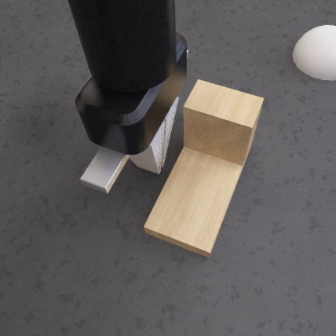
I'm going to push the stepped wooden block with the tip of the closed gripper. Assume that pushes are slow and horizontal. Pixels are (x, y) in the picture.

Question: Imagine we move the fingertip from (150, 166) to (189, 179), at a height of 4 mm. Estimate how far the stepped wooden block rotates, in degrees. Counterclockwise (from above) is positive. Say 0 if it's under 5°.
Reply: 22
